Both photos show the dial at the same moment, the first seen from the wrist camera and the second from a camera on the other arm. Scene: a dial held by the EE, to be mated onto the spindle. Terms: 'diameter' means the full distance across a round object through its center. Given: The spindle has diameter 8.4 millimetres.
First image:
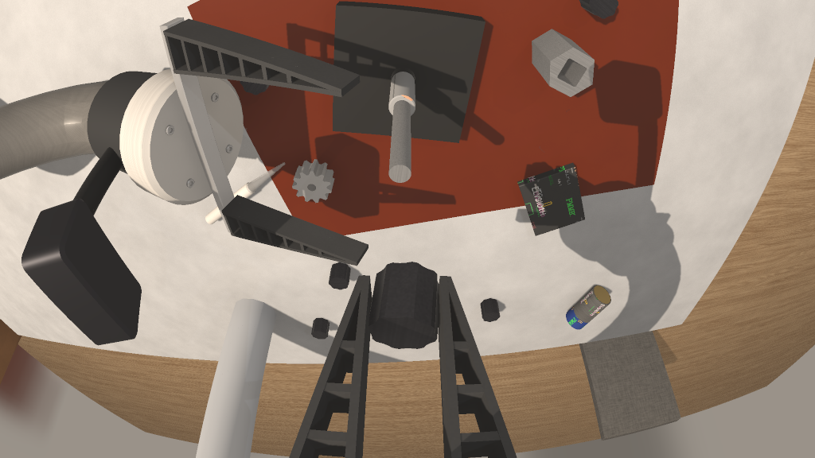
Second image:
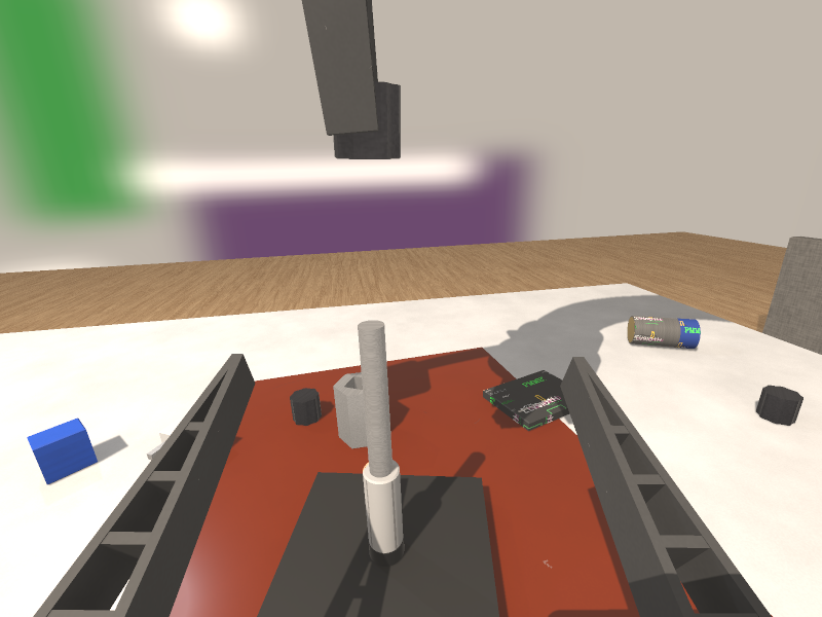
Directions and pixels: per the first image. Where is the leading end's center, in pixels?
x=407, y=280

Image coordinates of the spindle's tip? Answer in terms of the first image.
x=400, y=173

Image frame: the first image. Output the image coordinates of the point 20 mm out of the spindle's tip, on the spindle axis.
x=398, y=209

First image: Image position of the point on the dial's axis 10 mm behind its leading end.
x=404, y=310

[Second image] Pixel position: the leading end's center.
x=367, y=158

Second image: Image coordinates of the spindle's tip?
x=371, y=324

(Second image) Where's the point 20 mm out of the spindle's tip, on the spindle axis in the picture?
x=366, y=261

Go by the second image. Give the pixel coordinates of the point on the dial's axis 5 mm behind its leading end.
x=366, y=138

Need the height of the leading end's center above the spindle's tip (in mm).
48.7

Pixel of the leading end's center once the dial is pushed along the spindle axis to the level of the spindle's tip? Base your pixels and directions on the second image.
x=377, y=321

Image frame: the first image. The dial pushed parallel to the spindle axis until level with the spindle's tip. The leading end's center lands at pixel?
x=408, y=178

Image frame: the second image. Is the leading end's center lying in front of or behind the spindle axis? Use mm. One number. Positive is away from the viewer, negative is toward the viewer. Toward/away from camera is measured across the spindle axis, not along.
2.9

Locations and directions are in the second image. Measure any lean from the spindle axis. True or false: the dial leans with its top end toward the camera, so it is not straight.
True

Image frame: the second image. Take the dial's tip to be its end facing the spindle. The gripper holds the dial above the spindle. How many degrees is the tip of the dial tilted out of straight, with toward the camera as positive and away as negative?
-4.9°

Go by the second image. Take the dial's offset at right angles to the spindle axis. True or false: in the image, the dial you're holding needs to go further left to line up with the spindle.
True

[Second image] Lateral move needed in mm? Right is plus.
-2.3 mm
